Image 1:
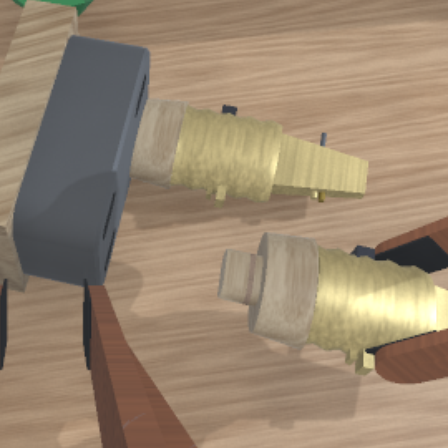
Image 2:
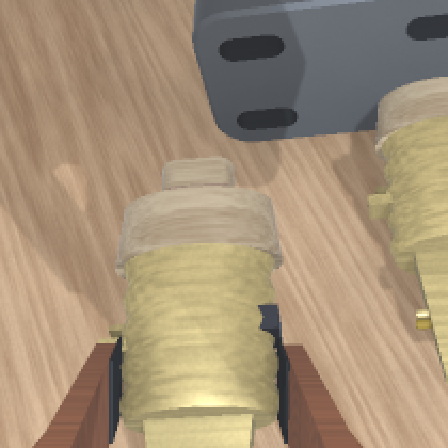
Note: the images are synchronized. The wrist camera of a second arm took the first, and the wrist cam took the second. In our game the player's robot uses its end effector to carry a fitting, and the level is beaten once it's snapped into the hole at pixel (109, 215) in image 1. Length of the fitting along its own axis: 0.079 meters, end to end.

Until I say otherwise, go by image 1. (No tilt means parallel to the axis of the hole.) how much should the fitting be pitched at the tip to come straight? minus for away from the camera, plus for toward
-7.0°
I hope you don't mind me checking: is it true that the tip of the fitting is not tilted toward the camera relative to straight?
No
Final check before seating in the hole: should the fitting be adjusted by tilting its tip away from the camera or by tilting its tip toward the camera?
It should be adjusted by tilting its tip 7.0° away from the camera.
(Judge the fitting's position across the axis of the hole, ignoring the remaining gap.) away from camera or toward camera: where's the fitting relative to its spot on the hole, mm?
toward camera, 4.8 mm
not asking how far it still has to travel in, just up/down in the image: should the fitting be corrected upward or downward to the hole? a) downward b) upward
b
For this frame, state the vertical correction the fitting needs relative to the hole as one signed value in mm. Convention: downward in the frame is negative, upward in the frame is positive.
+8.6 mm
